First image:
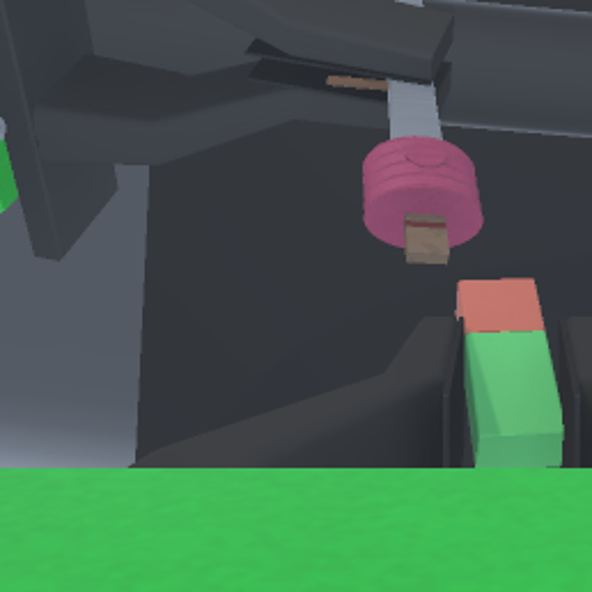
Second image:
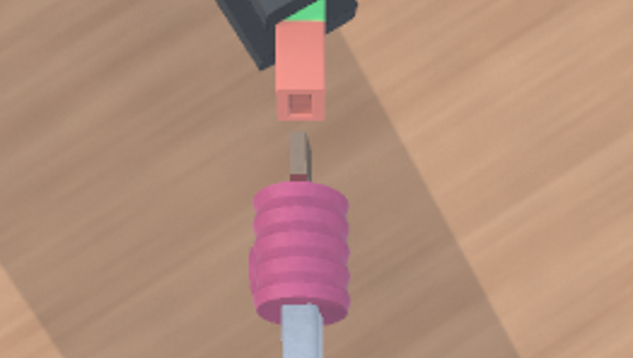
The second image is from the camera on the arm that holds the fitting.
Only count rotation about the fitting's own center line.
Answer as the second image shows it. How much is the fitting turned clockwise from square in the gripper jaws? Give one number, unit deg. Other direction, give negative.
-6

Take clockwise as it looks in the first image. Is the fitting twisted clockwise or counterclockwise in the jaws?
clockwise
